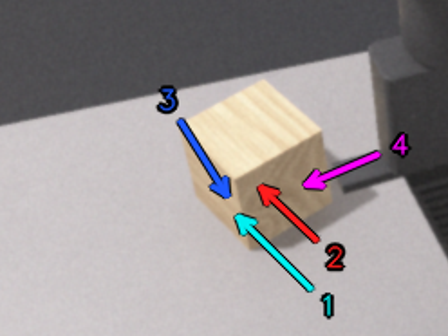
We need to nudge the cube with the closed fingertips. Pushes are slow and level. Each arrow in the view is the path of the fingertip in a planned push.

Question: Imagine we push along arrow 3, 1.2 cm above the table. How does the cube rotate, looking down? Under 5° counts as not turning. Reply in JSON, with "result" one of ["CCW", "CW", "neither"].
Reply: {"result": "CCW"}
